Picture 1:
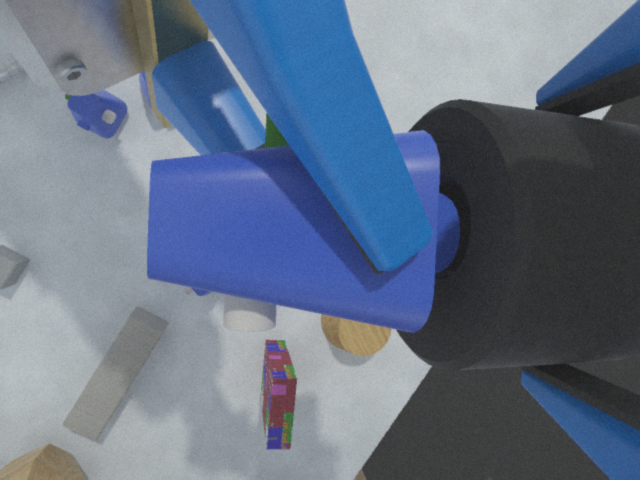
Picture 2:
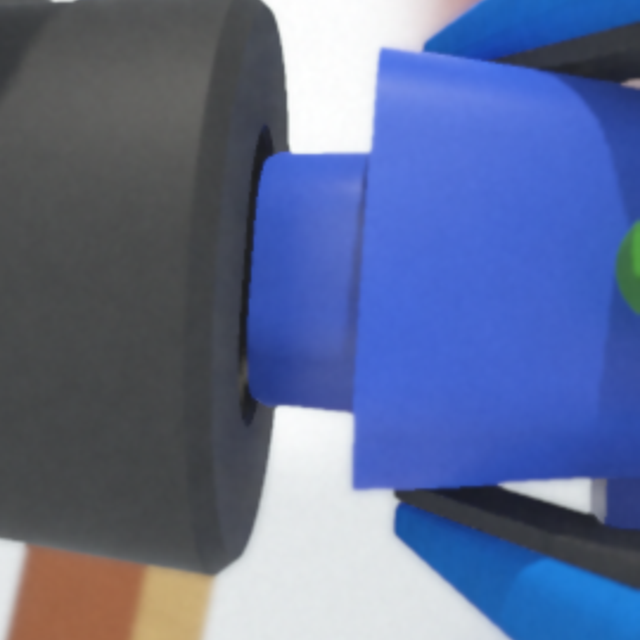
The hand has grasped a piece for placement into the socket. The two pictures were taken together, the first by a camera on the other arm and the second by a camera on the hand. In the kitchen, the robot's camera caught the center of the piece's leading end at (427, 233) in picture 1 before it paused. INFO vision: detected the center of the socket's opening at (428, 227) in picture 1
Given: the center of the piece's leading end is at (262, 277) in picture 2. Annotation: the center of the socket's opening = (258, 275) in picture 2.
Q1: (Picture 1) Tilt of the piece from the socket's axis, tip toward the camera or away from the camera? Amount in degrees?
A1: 0 deg

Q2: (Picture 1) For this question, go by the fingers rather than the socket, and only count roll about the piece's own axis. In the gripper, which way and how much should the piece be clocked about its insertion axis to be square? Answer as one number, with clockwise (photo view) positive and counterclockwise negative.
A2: -8°
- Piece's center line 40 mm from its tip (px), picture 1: (171, 221)
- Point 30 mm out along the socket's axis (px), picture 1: (245, 218)
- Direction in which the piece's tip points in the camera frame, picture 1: [0.96, 0.04, 0.29]
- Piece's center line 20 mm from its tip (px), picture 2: (581, 292)
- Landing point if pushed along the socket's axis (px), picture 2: (259, 277)
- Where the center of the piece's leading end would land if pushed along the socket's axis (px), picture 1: (428, 233)

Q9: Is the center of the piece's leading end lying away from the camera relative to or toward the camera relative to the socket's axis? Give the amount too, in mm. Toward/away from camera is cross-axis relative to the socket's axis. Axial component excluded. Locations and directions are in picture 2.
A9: Away, 0.9 mm

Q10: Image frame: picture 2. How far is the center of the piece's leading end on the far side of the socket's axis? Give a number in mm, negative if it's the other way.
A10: +0.9
